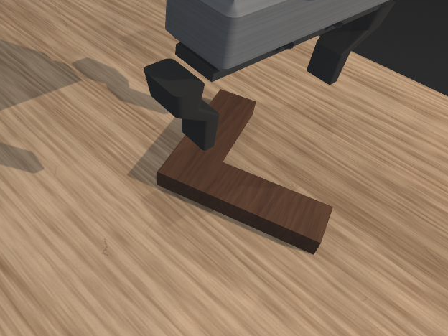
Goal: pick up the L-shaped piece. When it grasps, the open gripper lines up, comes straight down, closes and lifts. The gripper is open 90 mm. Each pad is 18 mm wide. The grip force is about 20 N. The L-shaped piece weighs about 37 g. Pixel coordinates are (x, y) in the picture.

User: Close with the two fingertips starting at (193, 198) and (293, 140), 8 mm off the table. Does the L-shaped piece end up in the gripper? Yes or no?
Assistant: Yes
